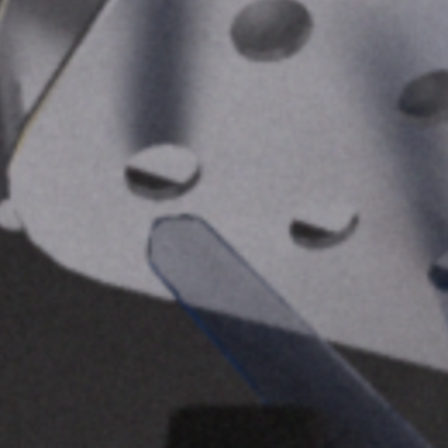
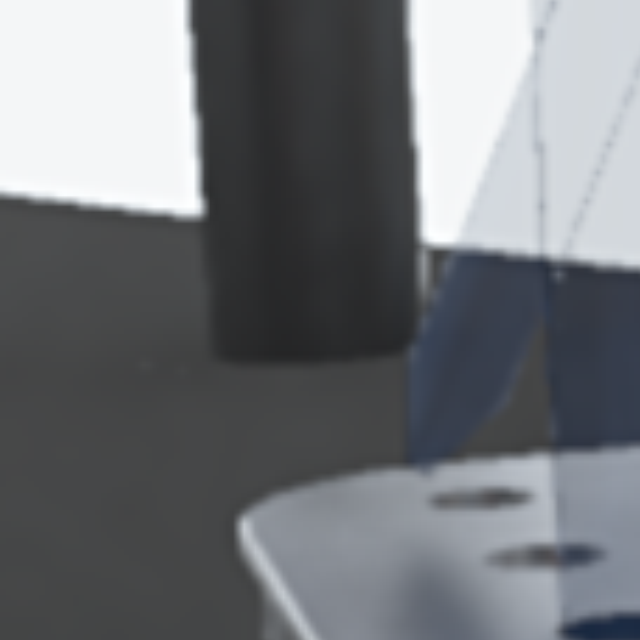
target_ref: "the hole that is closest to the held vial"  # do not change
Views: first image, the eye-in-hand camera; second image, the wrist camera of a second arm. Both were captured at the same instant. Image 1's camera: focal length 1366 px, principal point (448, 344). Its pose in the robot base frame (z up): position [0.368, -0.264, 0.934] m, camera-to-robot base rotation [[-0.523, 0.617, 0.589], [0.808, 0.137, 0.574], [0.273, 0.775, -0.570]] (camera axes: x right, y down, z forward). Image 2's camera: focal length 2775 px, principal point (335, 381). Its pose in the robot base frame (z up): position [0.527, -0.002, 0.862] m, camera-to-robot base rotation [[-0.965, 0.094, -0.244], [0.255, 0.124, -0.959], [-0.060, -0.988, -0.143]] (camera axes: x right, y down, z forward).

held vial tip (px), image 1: (159, 224)
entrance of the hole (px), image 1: (163, 173)
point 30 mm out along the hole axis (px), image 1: (209, 383)
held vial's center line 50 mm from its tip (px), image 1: (352, 434)
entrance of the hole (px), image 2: (481, 498)
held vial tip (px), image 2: (420, 472)
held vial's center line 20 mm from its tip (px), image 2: (519, 227)
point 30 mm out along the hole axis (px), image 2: (461, 107)
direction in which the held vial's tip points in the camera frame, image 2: [-0.37, 0.93, 0.05]
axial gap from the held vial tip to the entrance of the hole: 2.8 mm
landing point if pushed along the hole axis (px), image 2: (422, 508)
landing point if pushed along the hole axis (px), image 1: (155, 207)

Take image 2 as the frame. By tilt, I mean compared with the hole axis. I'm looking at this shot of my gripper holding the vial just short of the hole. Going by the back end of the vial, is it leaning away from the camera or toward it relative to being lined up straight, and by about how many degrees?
Away from the camera, 6°

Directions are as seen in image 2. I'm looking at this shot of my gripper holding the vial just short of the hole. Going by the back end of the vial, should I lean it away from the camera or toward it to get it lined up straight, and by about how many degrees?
Toward the camera, 6°

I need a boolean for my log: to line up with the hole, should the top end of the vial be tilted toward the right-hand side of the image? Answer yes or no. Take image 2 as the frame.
no

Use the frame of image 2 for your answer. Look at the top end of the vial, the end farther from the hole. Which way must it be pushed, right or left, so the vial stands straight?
Left

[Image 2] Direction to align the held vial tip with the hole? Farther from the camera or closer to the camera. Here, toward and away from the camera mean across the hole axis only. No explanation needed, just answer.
farther
